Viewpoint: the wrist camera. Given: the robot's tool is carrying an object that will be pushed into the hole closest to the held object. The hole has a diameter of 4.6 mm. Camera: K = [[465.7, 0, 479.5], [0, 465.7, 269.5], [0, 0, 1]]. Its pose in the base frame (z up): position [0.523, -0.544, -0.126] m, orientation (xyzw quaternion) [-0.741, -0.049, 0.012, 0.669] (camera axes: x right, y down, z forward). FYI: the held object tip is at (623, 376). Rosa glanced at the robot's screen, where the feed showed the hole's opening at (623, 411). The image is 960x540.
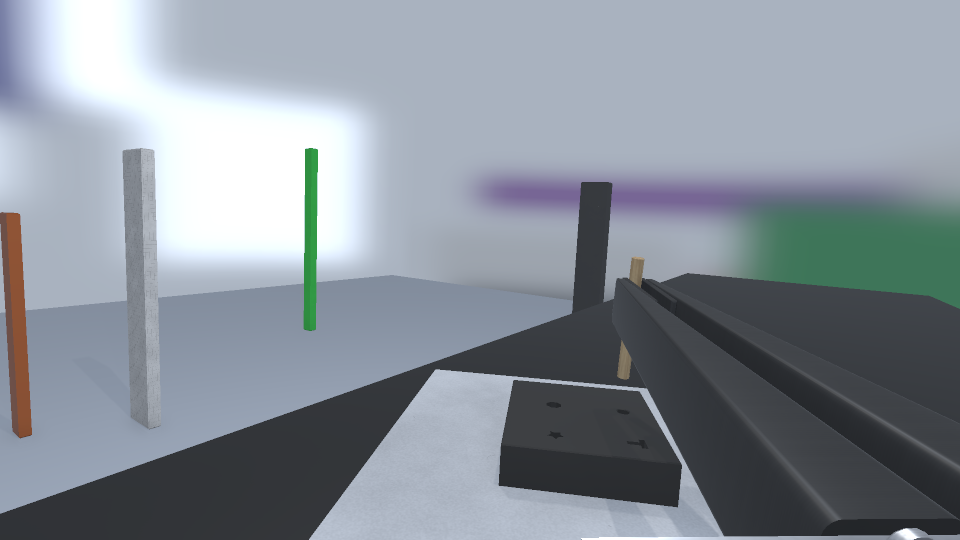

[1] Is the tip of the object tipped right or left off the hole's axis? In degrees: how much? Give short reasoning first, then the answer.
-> Tip at (623, 376)
30 mm back along its center line: (632, 300)
If it were straight, that would be at (629, 297)
The difference has a component of 3.4 px right
At about 2.9 px/mm, that's 3.4 / 2.9 = 1.2 mm
Its upper end leans asin(1.2 / 30) = 2° that way, so its tip points left
Final answer: Left, 2°
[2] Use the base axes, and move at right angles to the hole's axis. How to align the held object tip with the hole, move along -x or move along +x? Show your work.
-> Move right ≈ 1.1 mm, along [0.97, -0.23, 0.00]
Move farther from the camera ≈ 0.9 mm, along [0.23, 0.97, 0.00]
x: 1.1 × 0.97 + 0.9 × 0.23 = 1.3 mm
Final answer: +x
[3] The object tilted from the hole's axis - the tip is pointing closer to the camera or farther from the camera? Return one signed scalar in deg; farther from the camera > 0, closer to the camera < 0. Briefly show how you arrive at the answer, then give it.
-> If it were straight, the object would be seen about 73° from end-on
It's seen about 65° from end-on
Its upper end leans 73 - 65 = 8° closer to the camera, so its tip points farther from the camera
Final answer: 8
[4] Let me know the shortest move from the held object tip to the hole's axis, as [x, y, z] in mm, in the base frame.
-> [1.2, 0.6, 0.0]
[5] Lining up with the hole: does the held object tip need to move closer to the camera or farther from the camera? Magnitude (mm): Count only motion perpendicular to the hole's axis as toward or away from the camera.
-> Farther, 0.9 mm
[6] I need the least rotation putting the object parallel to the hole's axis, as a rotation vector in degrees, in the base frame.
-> [-9, 0, 0]
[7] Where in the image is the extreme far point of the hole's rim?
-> (623, 409)
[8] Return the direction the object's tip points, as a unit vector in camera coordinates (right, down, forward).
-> [-0.04, 0.97, 0.25]
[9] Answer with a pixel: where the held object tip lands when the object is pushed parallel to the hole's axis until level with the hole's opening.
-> (620, 411)
